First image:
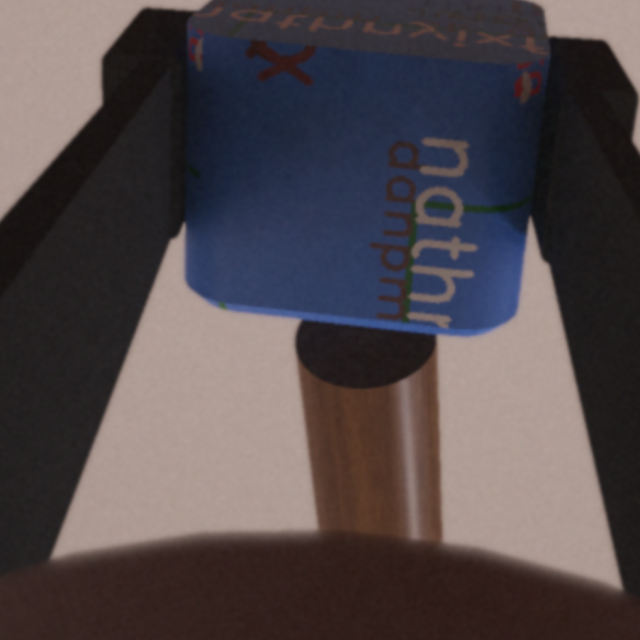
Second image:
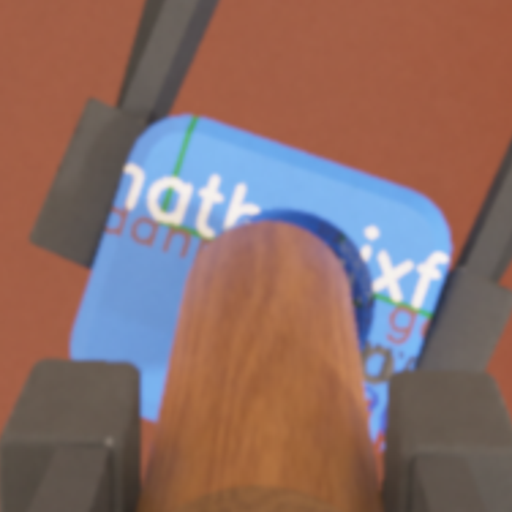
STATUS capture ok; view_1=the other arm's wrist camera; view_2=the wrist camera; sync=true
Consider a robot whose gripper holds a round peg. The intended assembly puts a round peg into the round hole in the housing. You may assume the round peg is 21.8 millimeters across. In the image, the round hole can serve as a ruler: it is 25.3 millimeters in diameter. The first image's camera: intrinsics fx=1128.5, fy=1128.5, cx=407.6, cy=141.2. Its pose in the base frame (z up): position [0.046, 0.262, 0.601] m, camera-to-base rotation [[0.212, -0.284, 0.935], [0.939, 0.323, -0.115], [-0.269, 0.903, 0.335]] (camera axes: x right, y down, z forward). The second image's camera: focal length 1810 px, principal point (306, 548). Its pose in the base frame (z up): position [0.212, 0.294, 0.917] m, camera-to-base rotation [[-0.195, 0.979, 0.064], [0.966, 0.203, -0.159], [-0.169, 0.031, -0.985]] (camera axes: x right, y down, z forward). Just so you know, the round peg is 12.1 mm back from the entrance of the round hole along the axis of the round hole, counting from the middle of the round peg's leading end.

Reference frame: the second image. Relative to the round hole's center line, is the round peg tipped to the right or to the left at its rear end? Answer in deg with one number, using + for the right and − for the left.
0.0
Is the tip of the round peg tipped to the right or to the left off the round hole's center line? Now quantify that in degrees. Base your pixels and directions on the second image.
0.0°
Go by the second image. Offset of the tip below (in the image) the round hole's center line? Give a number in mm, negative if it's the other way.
0.8
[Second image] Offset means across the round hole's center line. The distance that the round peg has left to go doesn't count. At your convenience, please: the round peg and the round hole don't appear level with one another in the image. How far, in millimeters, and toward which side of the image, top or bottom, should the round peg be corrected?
Toward the top, 0.8 mm
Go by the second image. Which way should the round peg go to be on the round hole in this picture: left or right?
right
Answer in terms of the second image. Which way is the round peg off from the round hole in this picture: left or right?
left
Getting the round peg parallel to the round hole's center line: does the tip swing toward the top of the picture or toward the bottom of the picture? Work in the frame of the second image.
down
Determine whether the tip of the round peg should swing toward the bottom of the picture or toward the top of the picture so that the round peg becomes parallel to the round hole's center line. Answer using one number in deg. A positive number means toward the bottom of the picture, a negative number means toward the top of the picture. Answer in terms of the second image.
16.1
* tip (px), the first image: (365, 335)
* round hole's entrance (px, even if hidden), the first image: (381, 268)
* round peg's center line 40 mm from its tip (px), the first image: (379, 506)
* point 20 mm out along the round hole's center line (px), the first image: (372, 387)
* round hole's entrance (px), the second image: (282, 302)
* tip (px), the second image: (266, 304)
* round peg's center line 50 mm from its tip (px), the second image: (263, 420)
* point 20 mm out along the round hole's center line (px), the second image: (283, 295)
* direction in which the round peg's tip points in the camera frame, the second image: [-0.01, -0.37, 0.93]
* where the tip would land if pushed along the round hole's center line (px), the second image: (267, 308)
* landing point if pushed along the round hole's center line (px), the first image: (371, 263)
